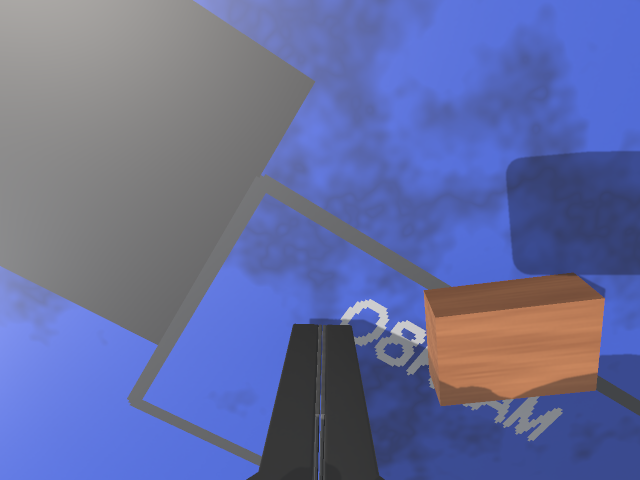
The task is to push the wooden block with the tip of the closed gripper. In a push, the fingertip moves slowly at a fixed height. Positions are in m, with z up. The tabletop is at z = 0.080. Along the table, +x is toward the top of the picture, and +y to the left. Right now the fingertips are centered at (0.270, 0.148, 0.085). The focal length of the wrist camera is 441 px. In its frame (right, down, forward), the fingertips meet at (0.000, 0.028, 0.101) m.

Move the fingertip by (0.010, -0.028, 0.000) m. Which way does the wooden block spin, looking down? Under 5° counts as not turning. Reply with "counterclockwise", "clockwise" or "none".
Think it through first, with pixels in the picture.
The push goes from (321, 362) to (447, 325).
In the picture, it goes mostly right.
The center of mass is at (507, 339).
The push's line passes above the center of mass.
Pushing right, above the center of mass, turns it clockwise.
Answer: clockwise

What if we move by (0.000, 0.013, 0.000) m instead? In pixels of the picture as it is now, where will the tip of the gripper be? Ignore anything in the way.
(264, 361)

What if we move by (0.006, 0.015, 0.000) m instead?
(254, 341)
